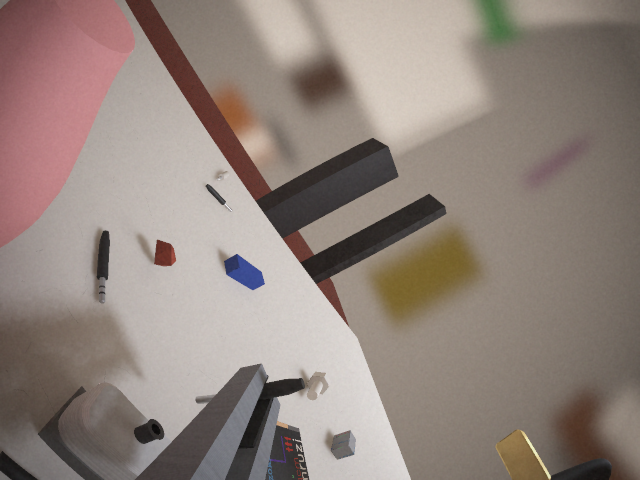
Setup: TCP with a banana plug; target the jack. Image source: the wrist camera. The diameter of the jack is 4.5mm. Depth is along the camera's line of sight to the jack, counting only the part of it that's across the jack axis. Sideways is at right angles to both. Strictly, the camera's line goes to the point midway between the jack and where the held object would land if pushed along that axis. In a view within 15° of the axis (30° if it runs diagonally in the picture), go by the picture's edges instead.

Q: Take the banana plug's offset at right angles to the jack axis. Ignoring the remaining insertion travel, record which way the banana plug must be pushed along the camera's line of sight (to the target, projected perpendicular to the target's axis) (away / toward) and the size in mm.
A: Toward, 37 mm

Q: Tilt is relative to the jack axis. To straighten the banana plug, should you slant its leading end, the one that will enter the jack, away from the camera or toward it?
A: toward

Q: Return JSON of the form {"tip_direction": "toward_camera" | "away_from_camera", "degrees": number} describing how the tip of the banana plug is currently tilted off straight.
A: {"tip_direction": "away_from_camera", "degrees": 8.7}

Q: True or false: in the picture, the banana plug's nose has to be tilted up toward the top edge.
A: False

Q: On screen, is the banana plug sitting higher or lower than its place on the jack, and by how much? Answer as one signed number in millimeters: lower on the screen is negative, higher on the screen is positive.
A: +4 mm
